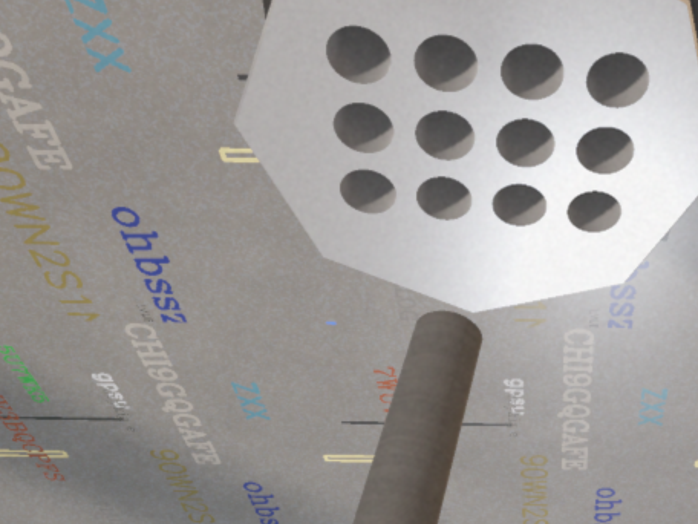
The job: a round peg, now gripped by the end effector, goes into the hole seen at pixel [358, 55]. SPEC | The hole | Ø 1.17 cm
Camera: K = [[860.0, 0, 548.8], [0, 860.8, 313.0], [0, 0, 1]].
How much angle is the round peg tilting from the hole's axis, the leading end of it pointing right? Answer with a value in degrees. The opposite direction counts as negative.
6

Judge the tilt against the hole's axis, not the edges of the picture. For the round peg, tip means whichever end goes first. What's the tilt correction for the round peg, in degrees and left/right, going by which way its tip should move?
6° left

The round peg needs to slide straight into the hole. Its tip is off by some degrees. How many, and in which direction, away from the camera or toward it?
4 degrees, toward the camera.

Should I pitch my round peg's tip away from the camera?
Yes.

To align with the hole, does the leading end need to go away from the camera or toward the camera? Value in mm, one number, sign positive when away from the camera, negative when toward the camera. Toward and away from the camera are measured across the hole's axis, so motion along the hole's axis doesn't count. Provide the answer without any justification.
-20
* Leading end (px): [449, 331]
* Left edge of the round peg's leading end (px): [419, 322]
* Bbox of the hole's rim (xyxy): [325, 25, 391, 84]
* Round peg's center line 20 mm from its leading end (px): [421, 430]
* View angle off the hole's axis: 33 degrees
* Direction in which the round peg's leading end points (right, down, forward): [0.14, -0.74, 0.65]
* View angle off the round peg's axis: 52 degrees
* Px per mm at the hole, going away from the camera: 4.8

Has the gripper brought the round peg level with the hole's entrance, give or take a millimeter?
No
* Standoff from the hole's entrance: 43 mm
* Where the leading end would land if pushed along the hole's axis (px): [470, 172]
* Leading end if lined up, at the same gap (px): [308, 209]
